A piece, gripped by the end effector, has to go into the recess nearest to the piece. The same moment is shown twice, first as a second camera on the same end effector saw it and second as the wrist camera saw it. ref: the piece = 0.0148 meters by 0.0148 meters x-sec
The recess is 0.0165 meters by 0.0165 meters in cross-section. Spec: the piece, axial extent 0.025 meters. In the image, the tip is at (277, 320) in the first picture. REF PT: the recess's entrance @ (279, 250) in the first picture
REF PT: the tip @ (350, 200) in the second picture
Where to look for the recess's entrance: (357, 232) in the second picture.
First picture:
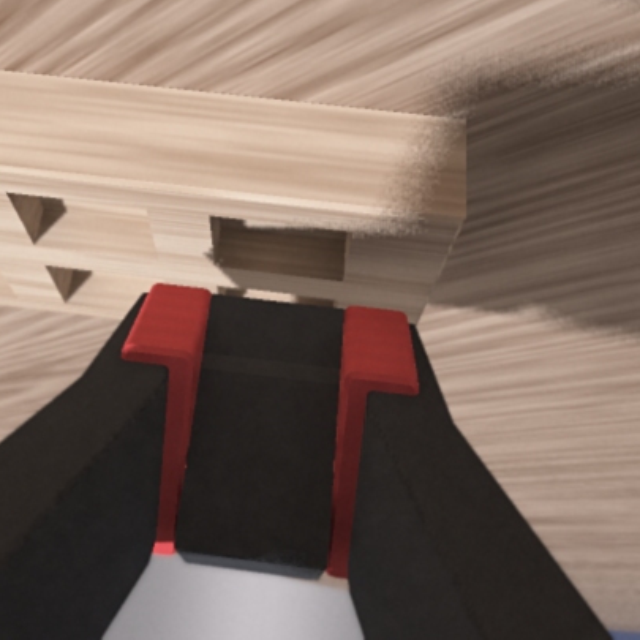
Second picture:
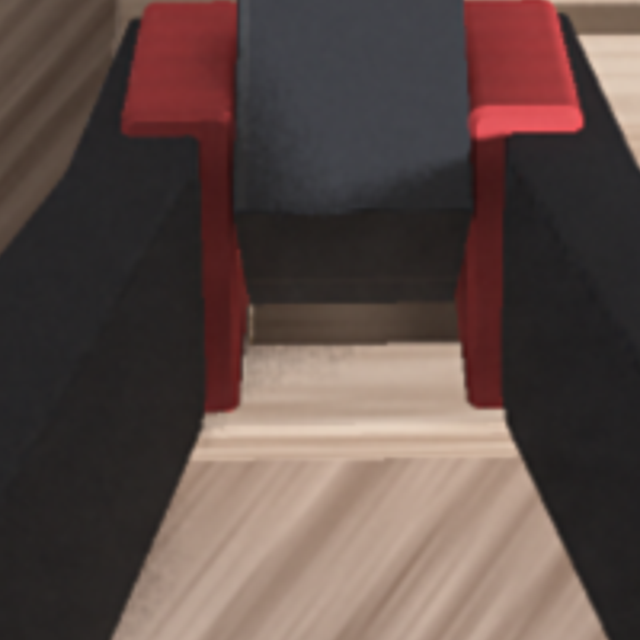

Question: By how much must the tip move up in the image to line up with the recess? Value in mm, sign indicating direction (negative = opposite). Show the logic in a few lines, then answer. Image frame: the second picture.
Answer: Tip at (350, 200), recess at (357, 232)
Gap along the axis ≈ 8.4 mm
Pushed straight in, it lands at (349, 228)
Its miss has a component of 4.1 px up in the image
Scale that way ≈ 13.2 px/mm
Offset = 4.1 / 13.2 = 0.3 mm
Final answer: -0.3
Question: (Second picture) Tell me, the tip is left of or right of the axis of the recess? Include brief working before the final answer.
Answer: Tip at (350, 200), recess at (357, 232)
Gap along the axis ≈ 8.4 mm
Pushed straight in, it lands at (349, 228)
Its miss has a component of 8.3 px left
Scale that way ≈ 12.81 px/mm
Offset = 8.3 / 12.81 = 0.6 mm
Final answer: Left
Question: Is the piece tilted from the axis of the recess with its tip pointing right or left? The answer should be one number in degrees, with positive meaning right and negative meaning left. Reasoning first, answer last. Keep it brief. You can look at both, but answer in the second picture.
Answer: Tip at (350, 200)
20 mm back along its center line: (351, 118)
If it were straight, that would be at (352, 120)
The difference has a component of 1.0 px left
At about 15.22 px/mm, that's 1.0 / 15.22 = 0.1 mm
Its back end leans asin(0.1 / 20) = 0° that way
Final answer: 0
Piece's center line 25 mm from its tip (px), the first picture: (250, 564)
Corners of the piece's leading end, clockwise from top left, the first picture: (211, 292), (345, 308), (336, 345), (216, 331)
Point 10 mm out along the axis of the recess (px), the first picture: (269, 332)
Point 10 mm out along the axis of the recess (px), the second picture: (358, 198)
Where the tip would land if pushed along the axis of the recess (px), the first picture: (284, 251)
